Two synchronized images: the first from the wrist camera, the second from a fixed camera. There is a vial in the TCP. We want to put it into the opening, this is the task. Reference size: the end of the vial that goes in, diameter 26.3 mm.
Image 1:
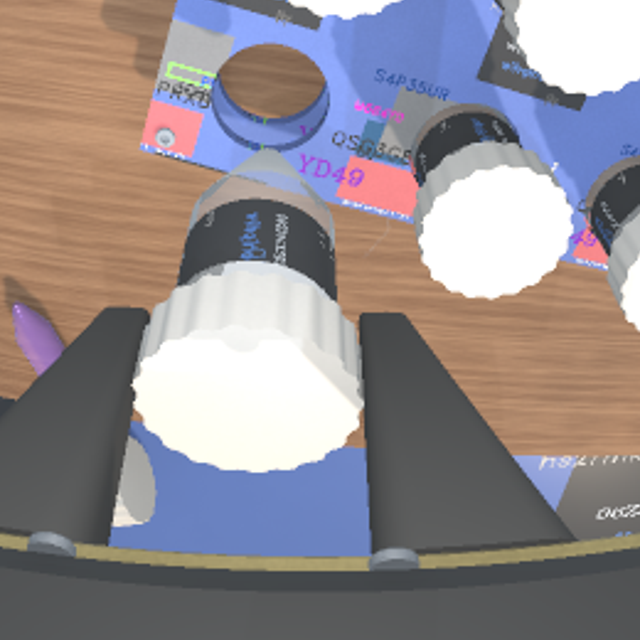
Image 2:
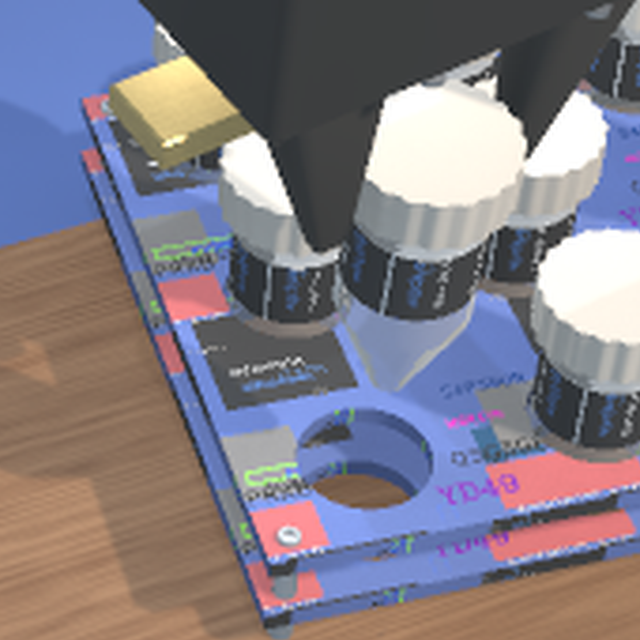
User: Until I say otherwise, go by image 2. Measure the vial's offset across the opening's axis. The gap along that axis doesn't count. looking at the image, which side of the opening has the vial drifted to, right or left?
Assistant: right

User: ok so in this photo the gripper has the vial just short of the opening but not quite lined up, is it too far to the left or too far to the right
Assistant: too far to the right

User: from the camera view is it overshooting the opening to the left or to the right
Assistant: to the right

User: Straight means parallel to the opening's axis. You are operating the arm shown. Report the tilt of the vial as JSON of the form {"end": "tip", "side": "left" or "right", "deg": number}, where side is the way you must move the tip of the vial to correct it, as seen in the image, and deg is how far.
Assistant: {"end": "tip", "side": "right", "deg": 3}

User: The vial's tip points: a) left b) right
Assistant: a

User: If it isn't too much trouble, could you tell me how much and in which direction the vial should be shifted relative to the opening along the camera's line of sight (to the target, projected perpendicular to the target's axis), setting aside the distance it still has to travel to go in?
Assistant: 2.0 mm away from the camera

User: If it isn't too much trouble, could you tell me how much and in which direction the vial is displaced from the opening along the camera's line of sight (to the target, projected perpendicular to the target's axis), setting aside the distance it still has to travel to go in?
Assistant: 2.0 mm toward the camera

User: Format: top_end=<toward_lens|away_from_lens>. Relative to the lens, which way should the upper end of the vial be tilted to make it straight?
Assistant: top_end=away_from_lens
